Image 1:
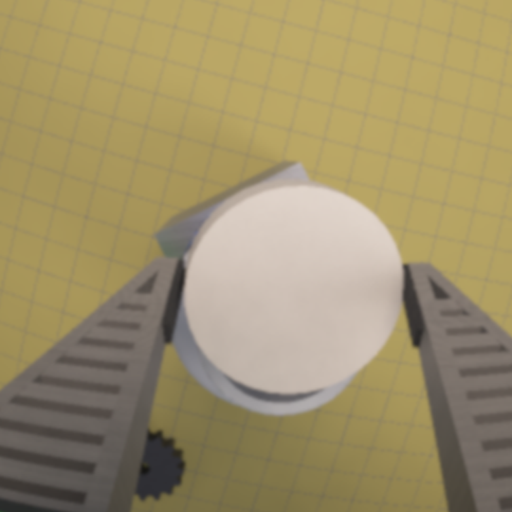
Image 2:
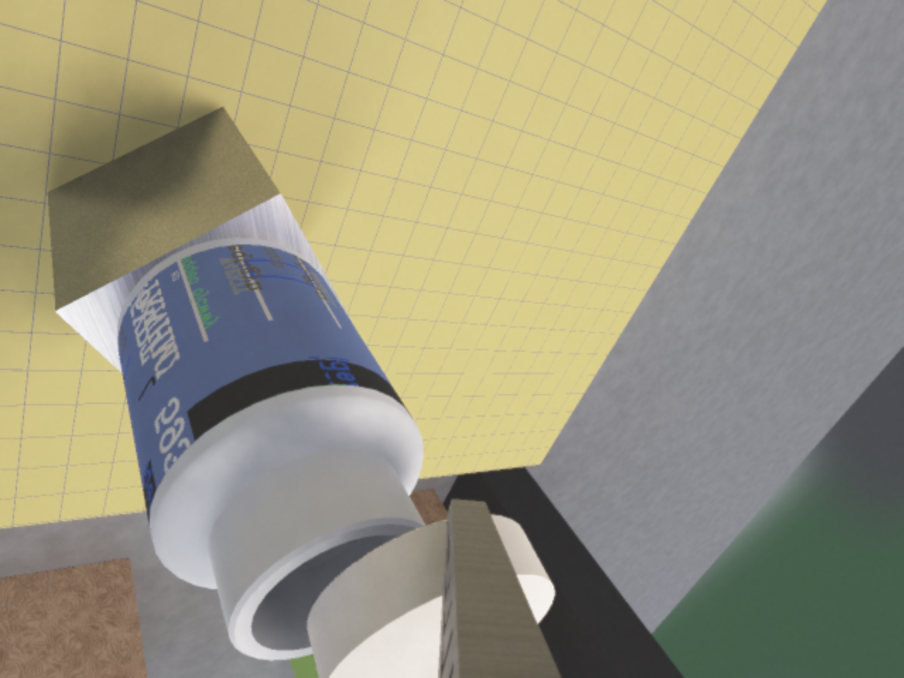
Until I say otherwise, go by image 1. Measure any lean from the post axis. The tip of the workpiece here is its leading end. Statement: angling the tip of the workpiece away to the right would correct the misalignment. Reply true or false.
true
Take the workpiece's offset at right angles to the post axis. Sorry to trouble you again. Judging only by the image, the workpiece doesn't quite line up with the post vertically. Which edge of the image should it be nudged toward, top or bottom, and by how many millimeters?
Bottom, 16.4 mm
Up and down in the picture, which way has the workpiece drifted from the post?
Up
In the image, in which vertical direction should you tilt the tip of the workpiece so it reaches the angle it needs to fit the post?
Down
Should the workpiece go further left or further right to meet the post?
left
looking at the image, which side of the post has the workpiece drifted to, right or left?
right
